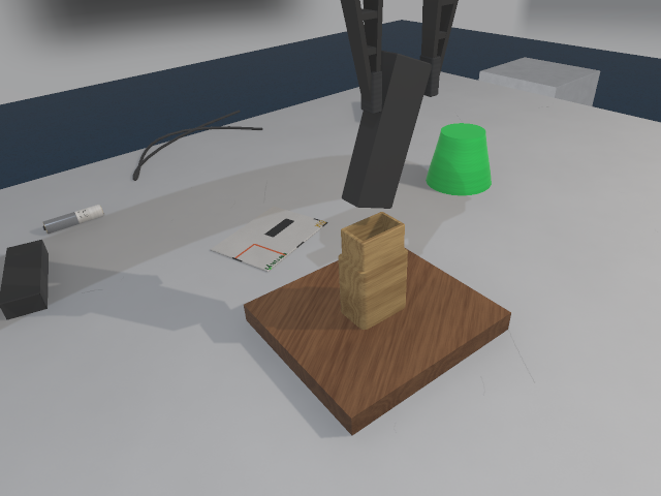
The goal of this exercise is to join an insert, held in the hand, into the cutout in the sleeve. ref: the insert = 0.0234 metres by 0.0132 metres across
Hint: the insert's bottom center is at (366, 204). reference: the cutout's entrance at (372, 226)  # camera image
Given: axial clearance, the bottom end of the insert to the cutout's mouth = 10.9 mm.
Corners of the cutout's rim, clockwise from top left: (344, 229), (381, 213), (400, 224), (363, 241)
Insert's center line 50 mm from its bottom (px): (393, 104)
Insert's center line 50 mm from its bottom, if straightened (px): (365, 107)
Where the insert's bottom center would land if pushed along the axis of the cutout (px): (366, 222)
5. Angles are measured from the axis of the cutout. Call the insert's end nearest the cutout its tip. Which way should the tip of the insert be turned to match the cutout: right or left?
Right
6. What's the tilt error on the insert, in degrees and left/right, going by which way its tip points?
15° left
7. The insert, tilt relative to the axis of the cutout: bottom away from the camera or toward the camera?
Toward
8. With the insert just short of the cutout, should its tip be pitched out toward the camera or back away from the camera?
Back away from the camera
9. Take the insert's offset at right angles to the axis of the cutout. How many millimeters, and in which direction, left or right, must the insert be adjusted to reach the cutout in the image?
3.2 mm, right
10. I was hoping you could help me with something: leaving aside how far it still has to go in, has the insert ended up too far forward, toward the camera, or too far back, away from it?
back
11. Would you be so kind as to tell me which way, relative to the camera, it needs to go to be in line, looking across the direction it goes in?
Toward the camera
